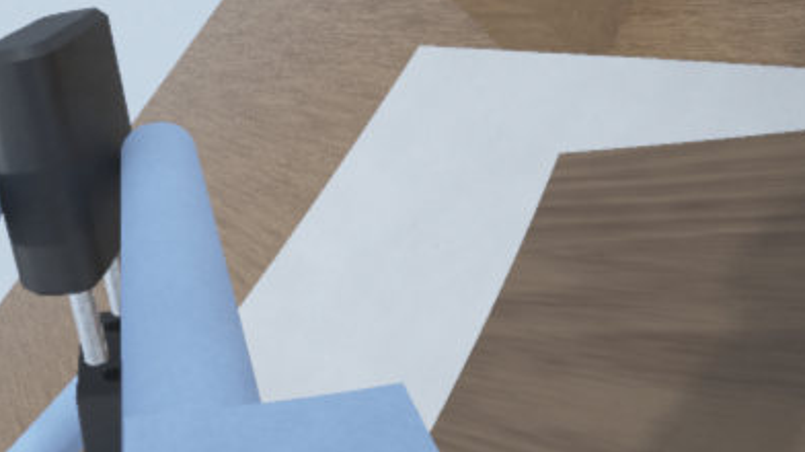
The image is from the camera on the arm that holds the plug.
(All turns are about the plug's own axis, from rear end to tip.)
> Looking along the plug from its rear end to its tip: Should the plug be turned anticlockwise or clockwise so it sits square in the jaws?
Anticlockwise
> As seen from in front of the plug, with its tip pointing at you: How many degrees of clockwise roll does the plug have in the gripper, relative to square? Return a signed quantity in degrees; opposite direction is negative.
-14.4
